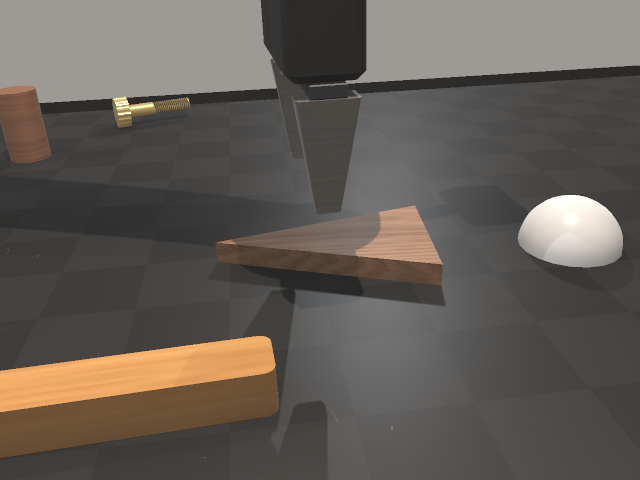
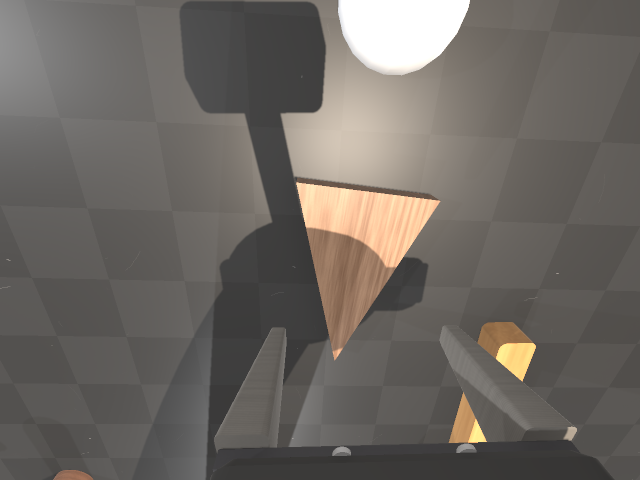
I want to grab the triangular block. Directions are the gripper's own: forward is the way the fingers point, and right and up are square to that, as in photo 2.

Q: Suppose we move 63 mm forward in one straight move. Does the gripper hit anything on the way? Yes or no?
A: Yes
